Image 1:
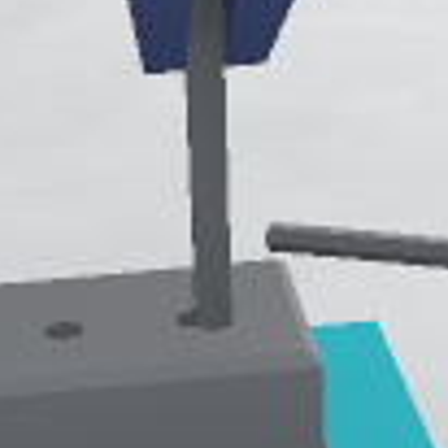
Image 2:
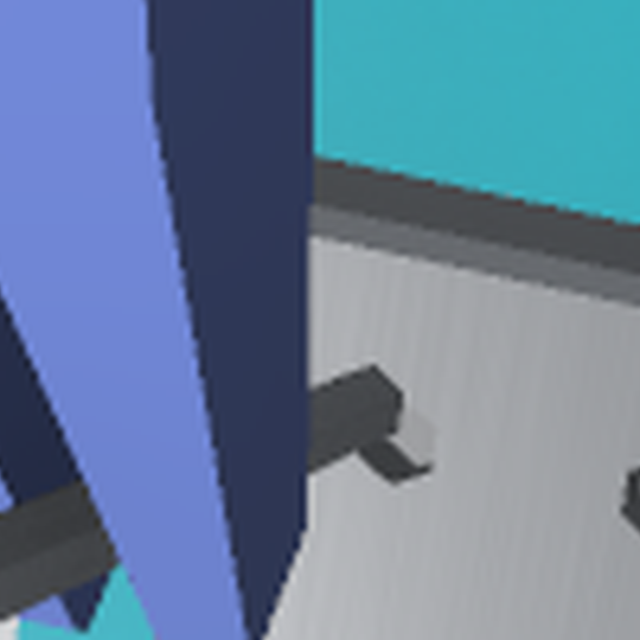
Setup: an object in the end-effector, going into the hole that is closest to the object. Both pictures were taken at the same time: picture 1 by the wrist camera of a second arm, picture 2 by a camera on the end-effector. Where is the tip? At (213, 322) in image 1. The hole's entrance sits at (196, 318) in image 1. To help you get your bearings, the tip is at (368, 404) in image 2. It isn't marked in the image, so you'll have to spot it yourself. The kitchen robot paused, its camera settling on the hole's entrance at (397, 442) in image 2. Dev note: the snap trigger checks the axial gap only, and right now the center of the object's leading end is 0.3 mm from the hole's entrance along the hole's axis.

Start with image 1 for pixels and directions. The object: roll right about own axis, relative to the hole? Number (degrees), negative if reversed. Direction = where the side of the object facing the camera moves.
0

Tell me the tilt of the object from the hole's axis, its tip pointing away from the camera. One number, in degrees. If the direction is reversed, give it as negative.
3

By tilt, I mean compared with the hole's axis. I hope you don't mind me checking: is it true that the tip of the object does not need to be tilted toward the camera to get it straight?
No

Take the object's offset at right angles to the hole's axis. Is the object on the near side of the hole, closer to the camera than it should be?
Yes

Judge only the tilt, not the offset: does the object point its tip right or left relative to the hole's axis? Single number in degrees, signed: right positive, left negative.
-1

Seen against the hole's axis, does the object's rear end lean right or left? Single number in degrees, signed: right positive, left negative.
1

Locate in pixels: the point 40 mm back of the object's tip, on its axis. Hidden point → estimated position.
(202, 15)

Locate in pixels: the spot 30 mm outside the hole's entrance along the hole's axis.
(182, 92)

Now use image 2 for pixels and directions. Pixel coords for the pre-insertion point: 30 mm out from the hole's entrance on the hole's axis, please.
(237, 550)

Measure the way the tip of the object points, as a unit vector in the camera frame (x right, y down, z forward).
[0.18, -0.17, 0.97]

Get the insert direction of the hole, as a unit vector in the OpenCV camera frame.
[0.18, -0.22, 0.96]

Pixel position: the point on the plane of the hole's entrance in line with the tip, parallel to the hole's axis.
(370, 403)

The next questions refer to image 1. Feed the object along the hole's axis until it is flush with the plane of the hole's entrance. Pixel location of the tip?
(214, 324)
